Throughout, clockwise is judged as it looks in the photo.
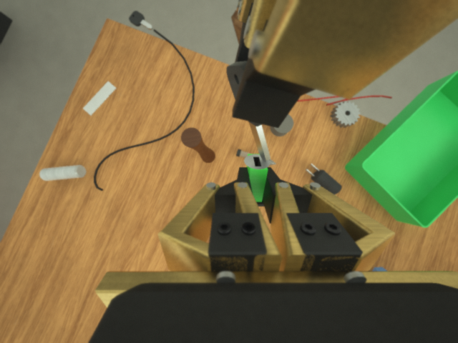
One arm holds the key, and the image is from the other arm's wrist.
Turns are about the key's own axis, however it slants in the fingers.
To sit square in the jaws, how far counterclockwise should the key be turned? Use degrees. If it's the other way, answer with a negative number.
-23

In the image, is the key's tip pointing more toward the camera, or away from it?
away

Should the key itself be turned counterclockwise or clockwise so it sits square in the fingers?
clockwise
